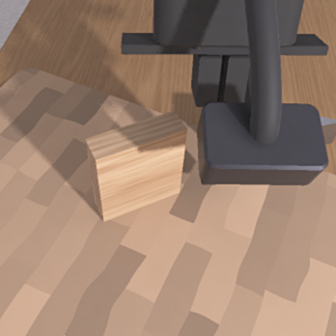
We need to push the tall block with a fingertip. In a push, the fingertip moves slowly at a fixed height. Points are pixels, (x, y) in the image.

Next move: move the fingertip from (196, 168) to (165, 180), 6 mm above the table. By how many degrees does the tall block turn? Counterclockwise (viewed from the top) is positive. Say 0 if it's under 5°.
0
